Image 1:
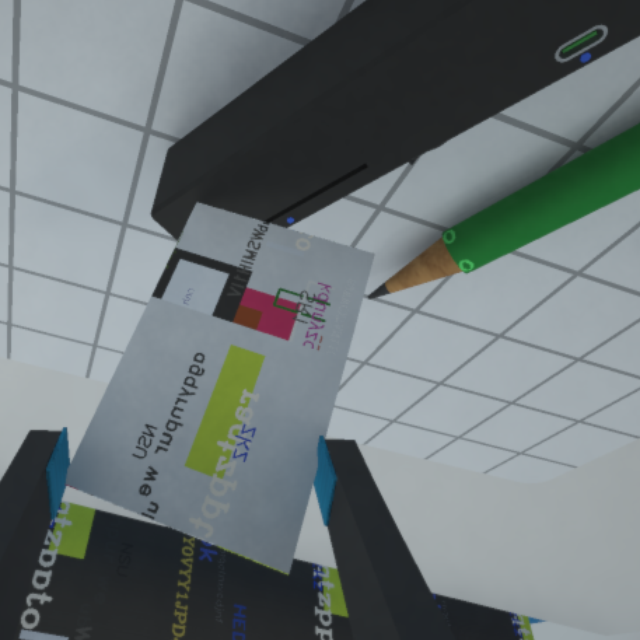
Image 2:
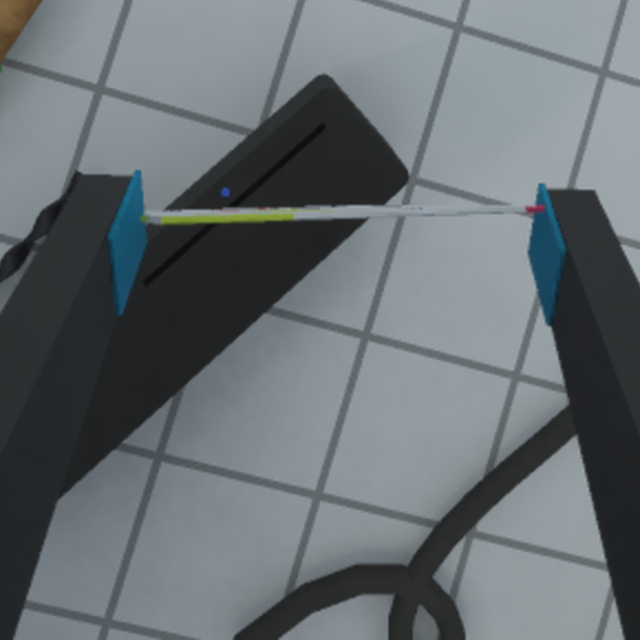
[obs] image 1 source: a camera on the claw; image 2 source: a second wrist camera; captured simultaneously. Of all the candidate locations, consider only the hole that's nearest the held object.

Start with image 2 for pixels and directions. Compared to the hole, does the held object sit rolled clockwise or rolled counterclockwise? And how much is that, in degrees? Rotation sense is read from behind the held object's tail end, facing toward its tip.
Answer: 43 degrees clockwise
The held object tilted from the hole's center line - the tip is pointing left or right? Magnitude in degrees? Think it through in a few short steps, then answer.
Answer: Tip at (234, 210)
50 mm back along its center line: (296, 212)
If it were straight, that would be at (216, 288)
The difference has a component of 79.5 px right
At about 6.06 px/mm, that's 79.5 / 6.06 = 13.1 mm
Its tail end leans asin(13.1 / 50) = 15° that way, so its tip points left
=> 15 degrees left
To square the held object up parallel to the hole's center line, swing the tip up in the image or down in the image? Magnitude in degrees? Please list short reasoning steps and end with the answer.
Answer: Tip at (234, 210)
50 mm back along its center line: (296, 212)
If it were straight, that would be at (216, 288)
The difference has a component of 68.3 px up in the image
At about 6.05 px/mm, that's 68.3 / 6.05 = 11.3 mm
Its tail end leans asin(11.3 / 50) = 13° that way, so its tip points down in the image
=> 13 degrees up
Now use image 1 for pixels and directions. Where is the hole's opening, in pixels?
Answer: (283, 212)
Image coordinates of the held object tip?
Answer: (283, 227)
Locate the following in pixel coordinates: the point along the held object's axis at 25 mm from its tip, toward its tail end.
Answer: (256, 298)
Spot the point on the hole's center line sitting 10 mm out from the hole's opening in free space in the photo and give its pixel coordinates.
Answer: (283, 234)
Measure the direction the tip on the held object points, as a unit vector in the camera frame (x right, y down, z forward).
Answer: [0.34, -0.83, 0.43]
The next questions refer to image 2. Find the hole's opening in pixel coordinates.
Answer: (235, 203)
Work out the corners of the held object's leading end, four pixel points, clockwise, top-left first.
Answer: (115, 211), (342, 205), (342, 209), (115, 216)
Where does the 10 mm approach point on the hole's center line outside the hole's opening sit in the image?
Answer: (233, 214)
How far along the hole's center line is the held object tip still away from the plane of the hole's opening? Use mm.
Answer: 7.0 mm
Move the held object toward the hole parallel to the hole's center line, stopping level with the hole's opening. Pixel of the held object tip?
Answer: (236, 203)
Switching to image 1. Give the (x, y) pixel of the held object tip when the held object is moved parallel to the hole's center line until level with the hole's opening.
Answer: (283, 212)
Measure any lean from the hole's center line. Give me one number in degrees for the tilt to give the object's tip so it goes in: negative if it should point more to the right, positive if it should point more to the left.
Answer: +17°
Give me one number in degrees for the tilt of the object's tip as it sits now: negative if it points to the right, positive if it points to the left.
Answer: -17°
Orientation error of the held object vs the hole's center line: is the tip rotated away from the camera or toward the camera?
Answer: Toward
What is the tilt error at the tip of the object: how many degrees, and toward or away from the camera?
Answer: 12° toward the camera
